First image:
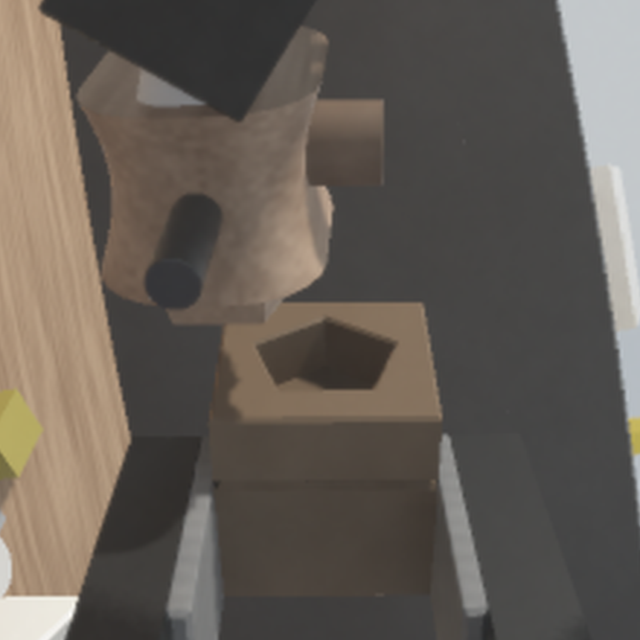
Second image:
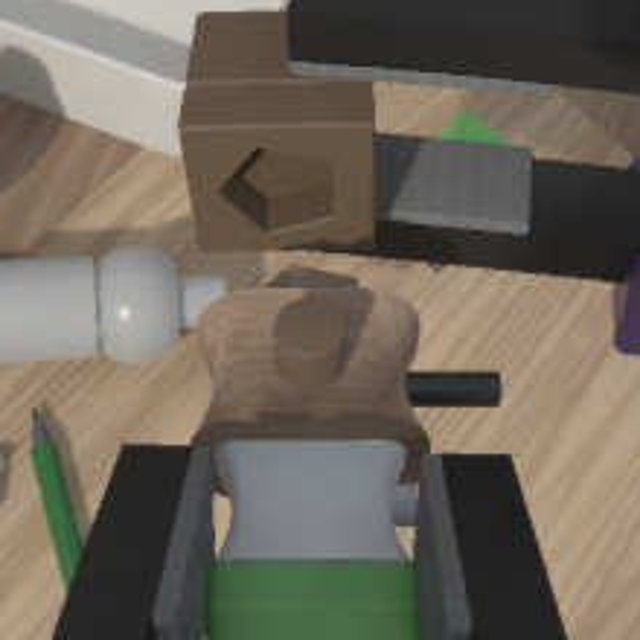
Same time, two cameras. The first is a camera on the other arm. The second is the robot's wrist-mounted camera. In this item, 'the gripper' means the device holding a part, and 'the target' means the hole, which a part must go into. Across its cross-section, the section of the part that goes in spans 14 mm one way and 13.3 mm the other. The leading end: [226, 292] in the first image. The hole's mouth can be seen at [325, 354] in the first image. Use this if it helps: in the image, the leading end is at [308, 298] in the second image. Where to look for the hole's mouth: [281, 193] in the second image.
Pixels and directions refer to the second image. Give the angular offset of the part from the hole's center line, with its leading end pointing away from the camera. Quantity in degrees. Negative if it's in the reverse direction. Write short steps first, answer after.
If it were straight, the part would be seen about 51° from end-on
It's seen about 52° from end-on
Its rear end leans 52 - 51 = 1° away from the camera, so its leading end points toward the camera
So: -1
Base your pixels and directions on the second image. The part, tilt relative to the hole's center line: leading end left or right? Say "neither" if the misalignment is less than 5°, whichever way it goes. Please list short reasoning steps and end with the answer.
Leading end at [308, 298]
30 mm back along its center line: [311, 524]
If it were straight, that would be at [302, 521]
The difference has a component of 8.5 px right
At about 9.52 px/mm, that's 8.5 / 9.52 = 0.9 mm
Its rear end leans asin(0.9 / 30) = 2° that way, so its leading end points left
So: neither
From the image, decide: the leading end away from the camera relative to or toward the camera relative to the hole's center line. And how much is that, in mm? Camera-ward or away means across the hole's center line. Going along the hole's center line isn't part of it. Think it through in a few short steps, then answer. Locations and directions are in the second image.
The second image: leading end at [308, 298], hole at [281, 193]
The first image: leading end at [226, 292], hole at [325, 354]
Let g be the gap along the axis, d the offset away from the second image's camera, and s the offset to the right in the second image
s ≈ 3.7 mm
In the second image it looks 12.5 mm out along the axis: 0.71 g + 0.71 d - 0.01 s = 12.5
In the first image it looks -9.3 mm across the axis (right is positive): -1.0 d - 0.08 s = -9.3
Solving: g = 8.7 mm, d = 9.0 mm
So: 9.0 mm away
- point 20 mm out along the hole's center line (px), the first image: [324, 168]
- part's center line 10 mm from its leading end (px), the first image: [218, 195]
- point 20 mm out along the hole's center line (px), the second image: [274, 325]
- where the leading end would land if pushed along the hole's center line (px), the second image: [309, 244]
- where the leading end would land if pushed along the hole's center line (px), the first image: [230, 371]
